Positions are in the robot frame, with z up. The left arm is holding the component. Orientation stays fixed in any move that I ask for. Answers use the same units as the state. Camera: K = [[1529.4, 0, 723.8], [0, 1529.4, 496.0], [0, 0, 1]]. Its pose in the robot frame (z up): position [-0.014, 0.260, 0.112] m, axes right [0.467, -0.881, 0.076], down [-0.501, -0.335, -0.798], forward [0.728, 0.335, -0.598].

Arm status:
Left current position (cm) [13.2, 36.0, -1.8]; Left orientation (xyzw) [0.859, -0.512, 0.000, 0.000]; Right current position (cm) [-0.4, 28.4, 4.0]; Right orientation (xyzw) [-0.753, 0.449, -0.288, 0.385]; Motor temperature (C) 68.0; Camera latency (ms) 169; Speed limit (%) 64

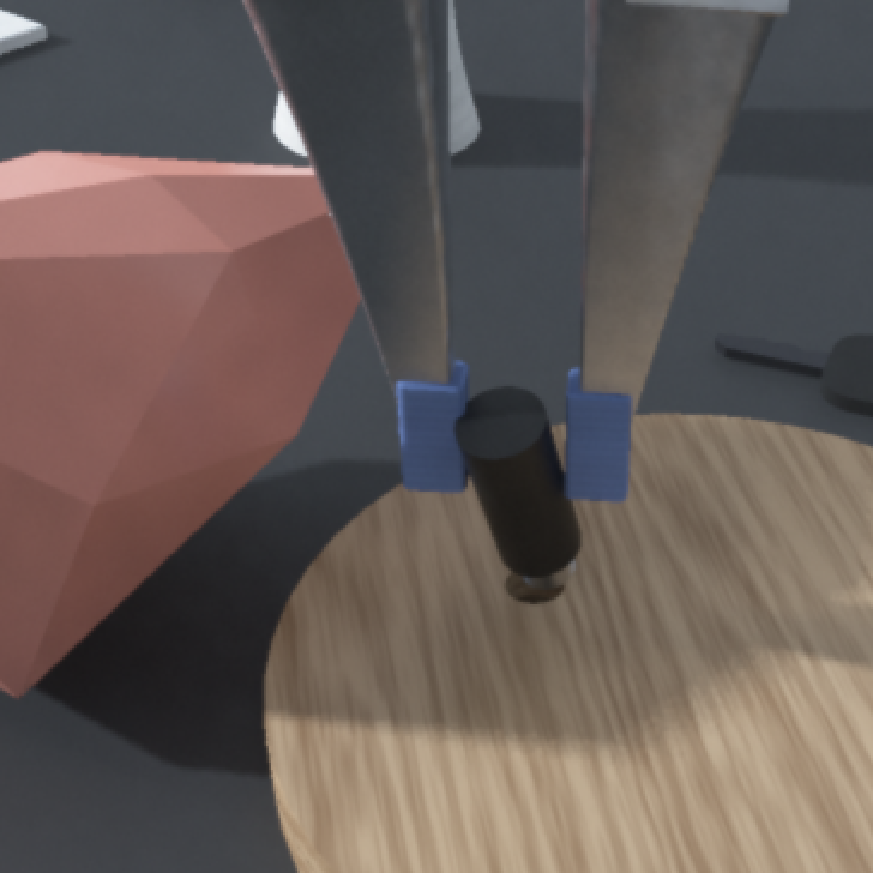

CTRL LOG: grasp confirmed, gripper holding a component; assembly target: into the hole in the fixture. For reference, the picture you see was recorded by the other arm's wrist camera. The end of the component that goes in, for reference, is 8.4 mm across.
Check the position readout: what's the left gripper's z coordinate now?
-1.8 cm
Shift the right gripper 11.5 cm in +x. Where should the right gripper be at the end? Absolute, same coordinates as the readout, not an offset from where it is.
[11.1, 28.4, 4.0]
